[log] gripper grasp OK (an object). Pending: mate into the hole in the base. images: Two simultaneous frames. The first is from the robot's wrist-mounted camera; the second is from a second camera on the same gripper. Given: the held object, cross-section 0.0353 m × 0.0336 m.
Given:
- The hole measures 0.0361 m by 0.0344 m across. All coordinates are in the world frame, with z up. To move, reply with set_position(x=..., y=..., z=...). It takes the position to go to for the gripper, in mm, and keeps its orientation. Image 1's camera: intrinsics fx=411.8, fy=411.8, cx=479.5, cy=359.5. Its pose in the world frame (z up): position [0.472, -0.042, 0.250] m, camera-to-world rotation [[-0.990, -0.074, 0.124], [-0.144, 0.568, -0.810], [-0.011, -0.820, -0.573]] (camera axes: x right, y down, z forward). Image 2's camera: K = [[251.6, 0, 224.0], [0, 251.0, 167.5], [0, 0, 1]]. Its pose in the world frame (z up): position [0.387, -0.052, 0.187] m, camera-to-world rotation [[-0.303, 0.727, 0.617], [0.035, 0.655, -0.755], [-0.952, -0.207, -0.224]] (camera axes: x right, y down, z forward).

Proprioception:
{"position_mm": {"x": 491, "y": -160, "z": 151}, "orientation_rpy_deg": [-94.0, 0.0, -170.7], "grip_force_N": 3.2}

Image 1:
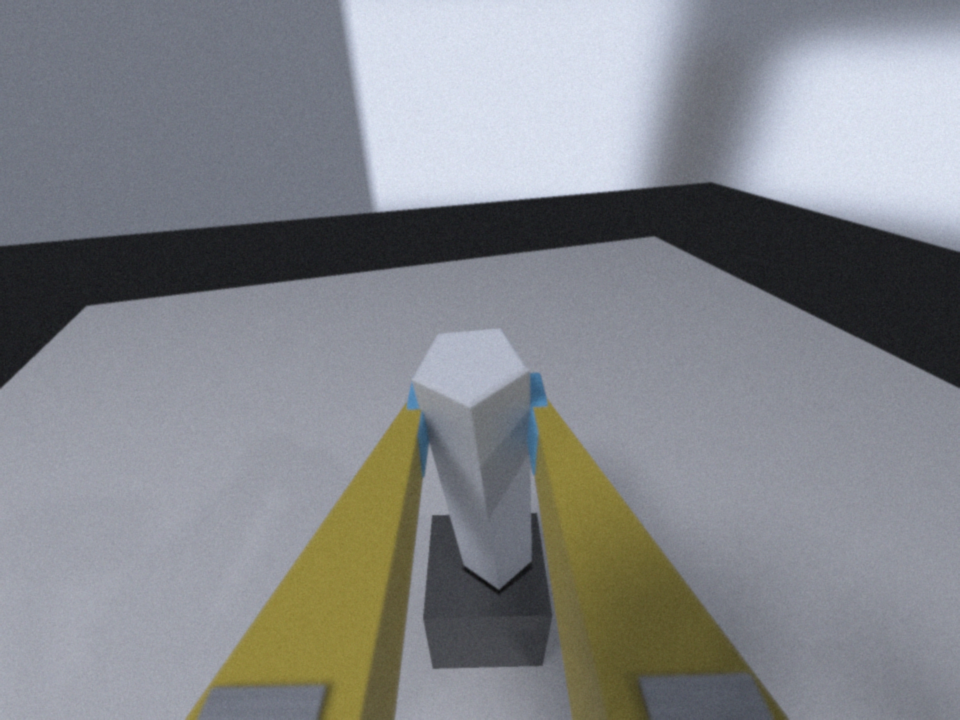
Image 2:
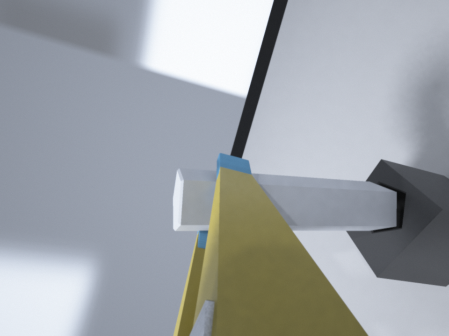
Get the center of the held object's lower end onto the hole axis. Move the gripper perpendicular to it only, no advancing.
set_position(x=491, y=-160, z=151)

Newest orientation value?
[-94.0, 0.0, -170.7]
